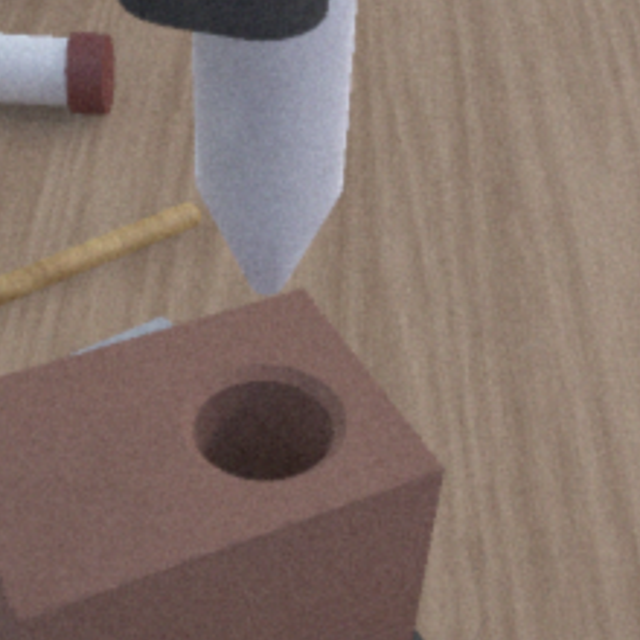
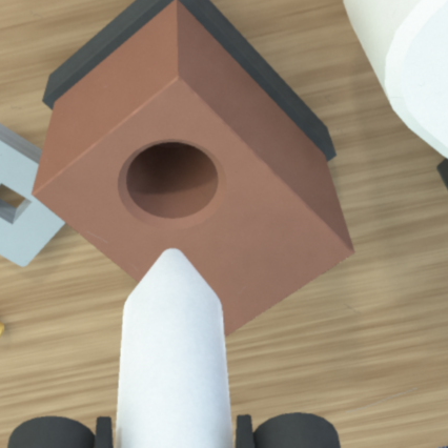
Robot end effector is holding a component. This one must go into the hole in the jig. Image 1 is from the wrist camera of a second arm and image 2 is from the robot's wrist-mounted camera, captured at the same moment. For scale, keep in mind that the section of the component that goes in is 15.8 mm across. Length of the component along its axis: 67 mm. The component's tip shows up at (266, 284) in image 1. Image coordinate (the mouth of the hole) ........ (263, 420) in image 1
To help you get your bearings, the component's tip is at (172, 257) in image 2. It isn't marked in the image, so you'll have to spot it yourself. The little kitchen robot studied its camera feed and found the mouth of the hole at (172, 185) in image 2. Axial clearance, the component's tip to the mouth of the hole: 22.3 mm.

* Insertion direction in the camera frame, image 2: [-0.02, -0.52, 0.85]
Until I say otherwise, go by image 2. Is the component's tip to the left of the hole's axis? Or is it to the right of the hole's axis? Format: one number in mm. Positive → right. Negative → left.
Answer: 0.0
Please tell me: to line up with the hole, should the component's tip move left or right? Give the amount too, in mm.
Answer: 0.0 mm
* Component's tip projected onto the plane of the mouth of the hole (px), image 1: (263, 420)
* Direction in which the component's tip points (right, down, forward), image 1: [-0.03, 0.66, 0.75]
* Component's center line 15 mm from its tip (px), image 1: (269, 173)
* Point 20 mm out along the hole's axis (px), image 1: (266, 299)
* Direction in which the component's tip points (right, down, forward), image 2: [-0.03, -0.52, 0.85]
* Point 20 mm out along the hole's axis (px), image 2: (172, 249)
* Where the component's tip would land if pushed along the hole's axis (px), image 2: (172, 185)
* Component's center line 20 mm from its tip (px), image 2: (173, 340)
